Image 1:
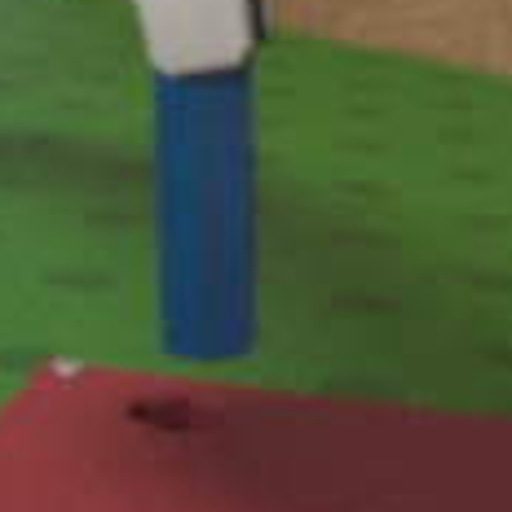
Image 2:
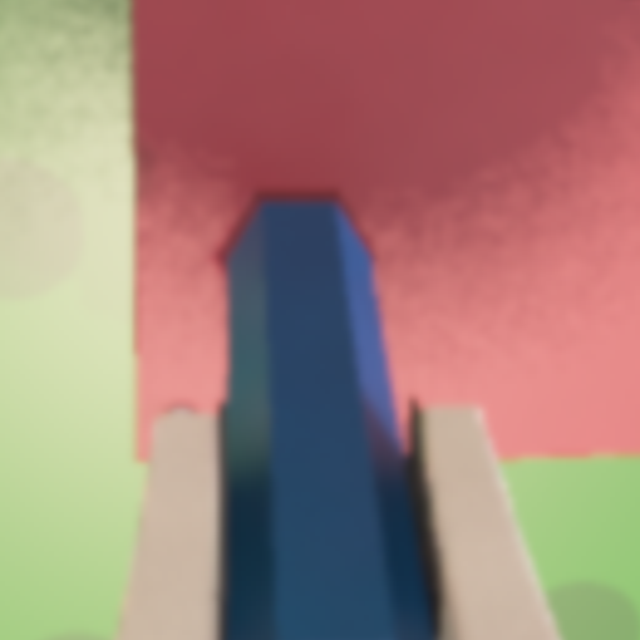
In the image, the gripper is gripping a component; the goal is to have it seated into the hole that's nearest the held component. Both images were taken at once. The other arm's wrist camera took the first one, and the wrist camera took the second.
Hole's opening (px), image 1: (179, 412)
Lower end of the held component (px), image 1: (209, 349)
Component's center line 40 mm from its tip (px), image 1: (204, 85)
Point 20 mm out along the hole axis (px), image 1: (189, 287)
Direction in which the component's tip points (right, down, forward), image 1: [0.05, 0.95, 0.32]
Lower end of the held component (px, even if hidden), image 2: (298, 257)
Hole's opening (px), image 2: (293, 257)
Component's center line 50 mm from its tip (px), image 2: (319, 516)
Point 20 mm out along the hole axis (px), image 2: (300, 322)
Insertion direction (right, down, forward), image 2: [0.05, -0.16, 0.99]
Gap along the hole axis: 10.7 mm
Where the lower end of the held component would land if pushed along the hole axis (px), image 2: (294, 225)
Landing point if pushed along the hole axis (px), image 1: (204, 415)
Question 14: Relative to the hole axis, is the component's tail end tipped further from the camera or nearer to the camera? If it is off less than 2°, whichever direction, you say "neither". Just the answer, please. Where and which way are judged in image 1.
neither
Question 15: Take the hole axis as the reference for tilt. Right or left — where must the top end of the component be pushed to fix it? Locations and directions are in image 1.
It must be pushed to the right.
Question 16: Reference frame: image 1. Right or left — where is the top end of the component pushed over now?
It is pushed over to the left.
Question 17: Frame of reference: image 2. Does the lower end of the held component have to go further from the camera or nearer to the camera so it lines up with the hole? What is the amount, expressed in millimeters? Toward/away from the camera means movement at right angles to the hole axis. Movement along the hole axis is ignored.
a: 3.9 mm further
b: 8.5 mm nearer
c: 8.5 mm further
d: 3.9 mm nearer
a
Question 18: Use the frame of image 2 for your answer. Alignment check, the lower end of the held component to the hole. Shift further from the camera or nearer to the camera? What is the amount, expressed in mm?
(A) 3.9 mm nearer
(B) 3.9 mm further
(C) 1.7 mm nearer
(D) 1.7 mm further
B
